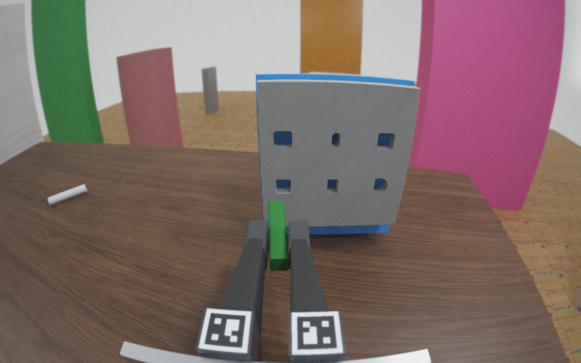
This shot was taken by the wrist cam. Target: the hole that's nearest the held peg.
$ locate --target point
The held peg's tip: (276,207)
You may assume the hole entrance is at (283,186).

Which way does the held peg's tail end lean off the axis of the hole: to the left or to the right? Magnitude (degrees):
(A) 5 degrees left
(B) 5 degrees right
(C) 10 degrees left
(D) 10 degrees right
B
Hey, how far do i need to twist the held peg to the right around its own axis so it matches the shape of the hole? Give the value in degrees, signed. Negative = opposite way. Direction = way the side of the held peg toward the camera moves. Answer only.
0
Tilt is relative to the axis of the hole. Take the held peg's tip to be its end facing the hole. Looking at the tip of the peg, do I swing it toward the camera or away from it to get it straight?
Away
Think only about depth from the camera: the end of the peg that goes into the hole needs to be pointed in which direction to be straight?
Away from the camera
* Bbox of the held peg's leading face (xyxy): [267, 200, 283, 213]
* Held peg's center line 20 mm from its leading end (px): (277,231)
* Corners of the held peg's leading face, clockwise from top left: (267,201), (283,200), (283,212), (268,213)
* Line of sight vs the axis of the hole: 30 degrees
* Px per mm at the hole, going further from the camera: 1.3
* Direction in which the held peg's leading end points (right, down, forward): [-0.08, -0.55, 0.83]
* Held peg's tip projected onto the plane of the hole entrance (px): (277,186)
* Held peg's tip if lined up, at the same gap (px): (282,207)
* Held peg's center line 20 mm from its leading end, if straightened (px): (274,228)
